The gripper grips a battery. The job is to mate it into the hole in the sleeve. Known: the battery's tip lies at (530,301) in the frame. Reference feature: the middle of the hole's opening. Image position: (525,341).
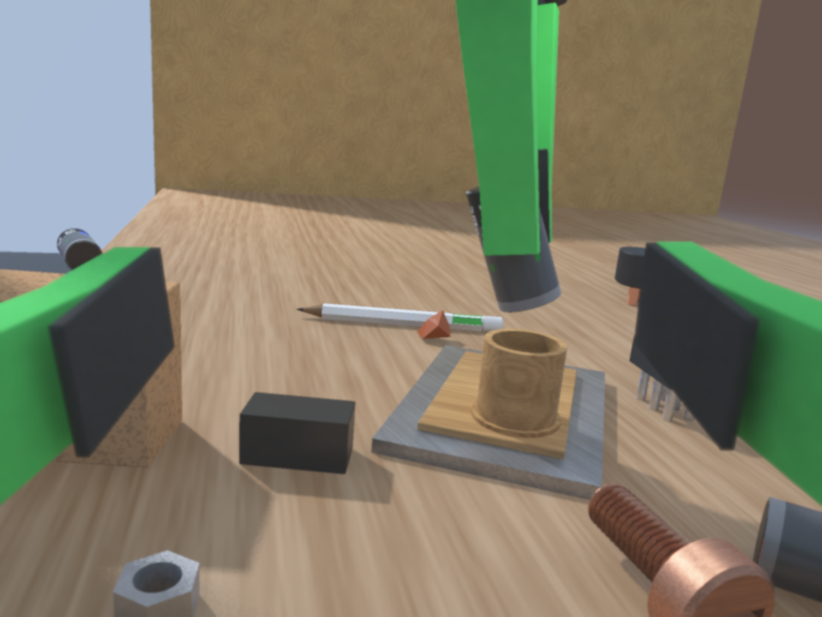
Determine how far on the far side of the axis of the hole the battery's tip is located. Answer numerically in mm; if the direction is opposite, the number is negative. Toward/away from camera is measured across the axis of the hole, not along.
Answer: -1.8

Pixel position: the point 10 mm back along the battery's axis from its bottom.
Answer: (523,278)

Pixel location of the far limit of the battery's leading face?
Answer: (530,292)

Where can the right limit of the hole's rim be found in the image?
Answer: (560,346)

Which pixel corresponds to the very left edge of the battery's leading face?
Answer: (499,308)

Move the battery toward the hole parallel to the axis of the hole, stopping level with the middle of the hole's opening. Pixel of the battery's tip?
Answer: (524,342)
